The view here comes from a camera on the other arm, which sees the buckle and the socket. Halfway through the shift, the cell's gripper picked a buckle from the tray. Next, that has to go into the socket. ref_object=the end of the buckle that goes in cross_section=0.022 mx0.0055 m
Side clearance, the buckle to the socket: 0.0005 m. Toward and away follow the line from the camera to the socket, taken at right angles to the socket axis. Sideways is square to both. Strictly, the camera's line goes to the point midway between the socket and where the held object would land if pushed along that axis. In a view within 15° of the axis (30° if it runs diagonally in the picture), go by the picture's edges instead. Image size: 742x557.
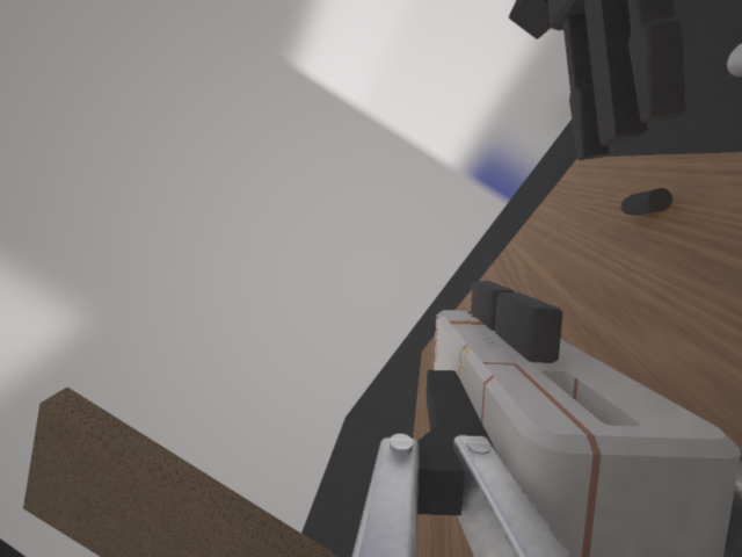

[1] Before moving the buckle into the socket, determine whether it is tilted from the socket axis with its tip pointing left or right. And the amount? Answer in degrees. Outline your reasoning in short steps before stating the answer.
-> Tip at (623, 140)
20 mm back along its center line: (611, 33)
If it were straight, that would be at (636, 23)
The difference has a component of 25.4 px left
At about 7.19 px/mm, that's 25.4 / 7.19 = 3.5 mm
Its tail end leans asin(3.5 / 20) = 10° that way, so its tip points right
So: right, 10°
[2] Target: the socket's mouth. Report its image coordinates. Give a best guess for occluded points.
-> (583, 393)
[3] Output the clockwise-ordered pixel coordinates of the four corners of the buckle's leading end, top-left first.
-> (576, 160), (650, 116), (687, 111), (603, 157)
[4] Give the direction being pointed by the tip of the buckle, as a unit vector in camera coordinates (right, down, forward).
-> [0.11, 0.99, 0.01]
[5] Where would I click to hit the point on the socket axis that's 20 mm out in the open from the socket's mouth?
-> (593, 298)
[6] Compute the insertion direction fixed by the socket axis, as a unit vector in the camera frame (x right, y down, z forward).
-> [-0.02, 0.99, 0.13]
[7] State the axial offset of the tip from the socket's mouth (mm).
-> 50.1 mm
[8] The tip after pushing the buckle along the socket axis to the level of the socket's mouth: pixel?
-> (595, 394)
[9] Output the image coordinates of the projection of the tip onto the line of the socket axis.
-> (609, 140)
